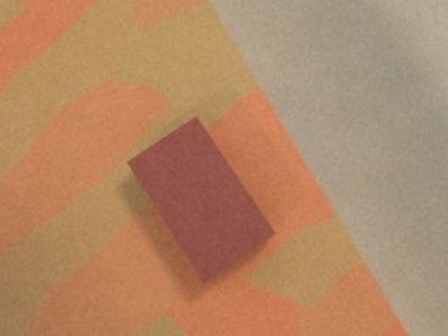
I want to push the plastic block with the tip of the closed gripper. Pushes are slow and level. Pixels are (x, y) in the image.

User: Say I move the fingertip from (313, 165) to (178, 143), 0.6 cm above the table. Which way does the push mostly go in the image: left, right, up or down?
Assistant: left

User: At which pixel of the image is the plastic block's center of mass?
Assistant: (201, 198)

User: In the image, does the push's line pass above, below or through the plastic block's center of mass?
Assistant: Above it

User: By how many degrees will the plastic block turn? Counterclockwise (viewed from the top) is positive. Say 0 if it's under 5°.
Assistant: 29
